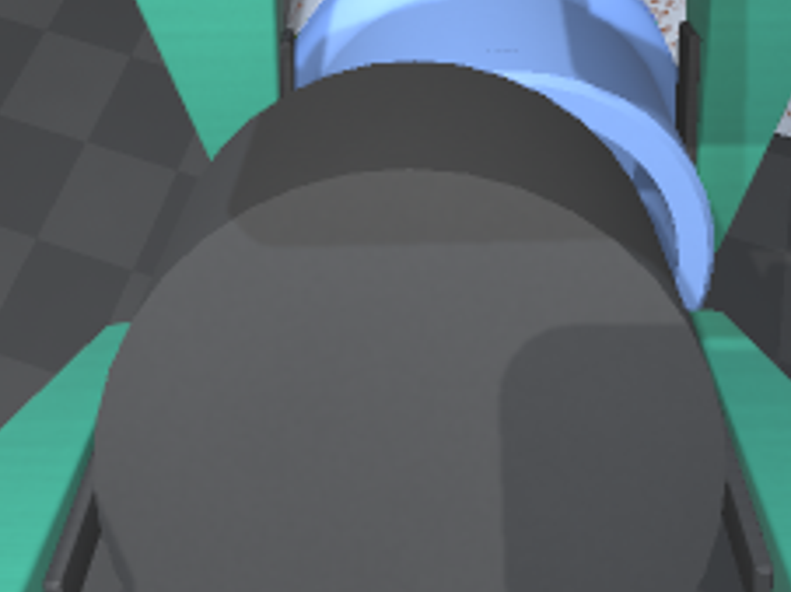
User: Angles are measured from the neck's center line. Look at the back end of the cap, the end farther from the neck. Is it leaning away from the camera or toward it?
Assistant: Toward it
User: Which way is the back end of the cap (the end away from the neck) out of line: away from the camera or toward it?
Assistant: Toward it
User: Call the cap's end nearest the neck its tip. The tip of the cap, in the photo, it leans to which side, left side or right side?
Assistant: right
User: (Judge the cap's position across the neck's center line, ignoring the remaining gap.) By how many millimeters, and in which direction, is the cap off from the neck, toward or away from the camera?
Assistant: 1.0 mm toward the camera
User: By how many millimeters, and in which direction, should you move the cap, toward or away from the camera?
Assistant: 1.0 mm away from the camera
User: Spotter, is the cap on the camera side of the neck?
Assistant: Yes
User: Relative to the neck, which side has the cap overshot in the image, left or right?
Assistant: Left
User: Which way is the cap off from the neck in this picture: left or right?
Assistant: left
